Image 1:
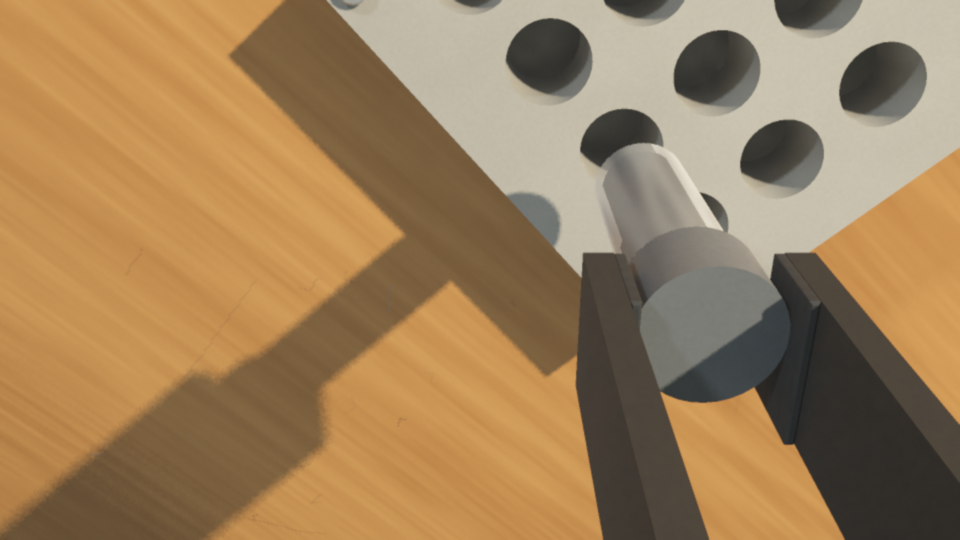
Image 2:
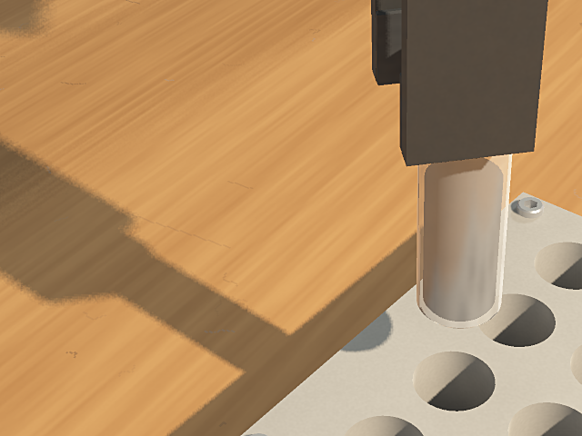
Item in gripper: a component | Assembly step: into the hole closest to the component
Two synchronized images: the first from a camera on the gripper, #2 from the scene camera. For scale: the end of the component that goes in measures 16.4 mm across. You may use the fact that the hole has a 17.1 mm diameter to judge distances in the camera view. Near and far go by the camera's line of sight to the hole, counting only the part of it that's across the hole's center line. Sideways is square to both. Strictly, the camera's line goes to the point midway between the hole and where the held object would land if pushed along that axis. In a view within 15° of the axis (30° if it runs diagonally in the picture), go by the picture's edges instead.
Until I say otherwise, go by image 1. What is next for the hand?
It's lined up and straight, so guide it straight in.
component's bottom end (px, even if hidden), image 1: x=639, y=185
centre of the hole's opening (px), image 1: x=621, y=149
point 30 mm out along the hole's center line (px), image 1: x=646, y=202
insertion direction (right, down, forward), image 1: [0.00, -0.43, 0.90]
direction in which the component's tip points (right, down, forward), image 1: [0.00, -0.43, 0.90]
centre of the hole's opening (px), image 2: x=453, y=380
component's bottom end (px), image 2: x=458, y=302
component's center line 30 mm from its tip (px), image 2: x=463, y=178
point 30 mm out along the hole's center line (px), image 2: x=458, y=271
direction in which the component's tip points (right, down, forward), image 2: [0.06, 0.79, 0.61]
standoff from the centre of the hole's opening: 22 mm
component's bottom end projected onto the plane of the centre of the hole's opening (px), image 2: x=455, y=380
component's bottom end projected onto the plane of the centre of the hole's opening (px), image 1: x=621, y=148
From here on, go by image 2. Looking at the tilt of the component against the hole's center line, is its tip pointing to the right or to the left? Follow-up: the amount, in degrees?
0 degrees
